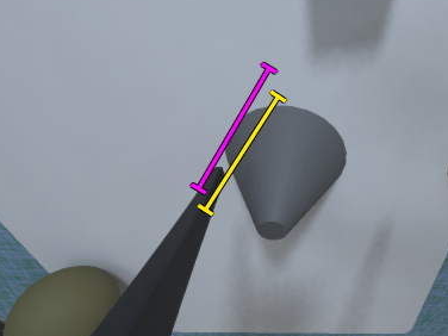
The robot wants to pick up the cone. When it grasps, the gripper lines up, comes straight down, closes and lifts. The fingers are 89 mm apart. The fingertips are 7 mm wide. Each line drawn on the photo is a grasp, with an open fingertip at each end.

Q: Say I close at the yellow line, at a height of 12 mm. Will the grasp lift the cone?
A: No
